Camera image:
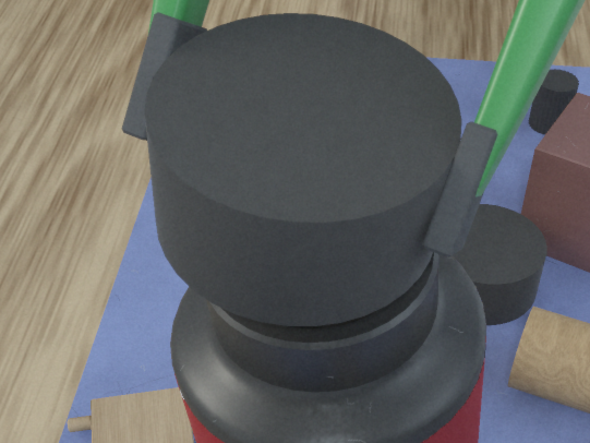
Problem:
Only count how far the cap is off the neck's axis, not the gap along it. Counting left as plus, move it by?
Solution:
-2.8 mm
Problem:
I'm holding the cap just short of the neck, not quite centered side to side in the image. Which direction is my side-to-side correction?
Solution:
Rightward.
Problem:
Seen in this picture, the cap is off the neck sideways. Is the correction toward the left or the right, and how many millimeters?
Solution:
Toward the right, 2.8 mm
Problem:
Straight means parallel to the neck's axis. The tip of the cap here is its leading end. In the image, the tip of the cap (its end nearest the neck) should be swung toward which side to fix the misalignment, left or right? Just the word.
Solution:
right
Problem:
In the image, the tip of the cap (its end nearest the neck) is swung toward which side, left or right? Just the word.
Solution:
left
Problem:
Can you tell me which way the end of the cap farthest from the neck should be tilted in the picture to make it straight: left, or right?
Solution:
Left
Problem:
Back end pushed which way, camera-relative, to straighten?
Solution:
Away from the camera.
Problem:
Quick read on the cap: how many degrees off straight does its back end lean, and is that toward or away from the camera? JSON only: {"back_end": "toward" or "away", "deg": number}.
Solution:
{"back_end": "toward", "deg": 4}
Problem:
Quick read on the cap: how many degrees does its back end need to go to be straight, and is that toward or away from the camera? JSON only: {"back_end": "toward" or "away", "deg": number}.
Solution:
{"back_end": "away", "deg": 4}
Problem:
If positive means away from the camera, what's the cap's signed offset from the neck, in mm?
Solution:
+2.3 mm
